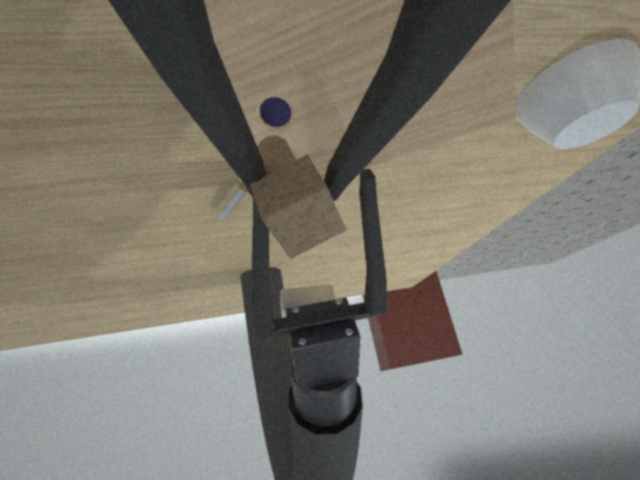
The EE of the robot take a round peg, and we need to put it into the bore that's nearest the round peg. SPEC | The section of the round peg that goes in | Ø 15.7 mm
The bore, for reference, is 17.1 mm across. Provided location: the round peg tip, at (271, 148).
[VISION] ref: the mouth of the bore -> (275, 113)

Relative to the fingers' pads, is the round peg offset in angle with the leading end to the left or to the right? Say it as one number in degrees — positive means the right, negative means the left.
-17.3
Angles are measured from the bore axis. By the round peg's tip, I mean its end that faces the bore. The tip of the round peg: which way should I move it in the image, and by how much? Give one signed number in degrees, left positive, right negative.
-17.1°
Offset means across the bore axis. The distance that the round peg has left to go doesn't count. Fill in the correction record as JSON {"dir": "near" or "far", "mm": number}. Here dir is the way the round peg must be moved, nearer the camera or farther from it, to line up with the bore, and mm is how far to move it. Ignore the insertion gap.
{"dir": "near", "mm": 4.6}
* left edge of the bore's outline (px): (259, 110)
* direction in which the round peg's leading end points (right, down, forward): [-0.32, -0.66, 0.68]
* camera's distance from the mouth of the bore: 20.9 cm
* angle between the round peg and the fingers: 57.3°
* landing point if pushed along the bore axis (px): (275, 122)
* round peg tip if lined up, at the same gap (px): (271, 139)
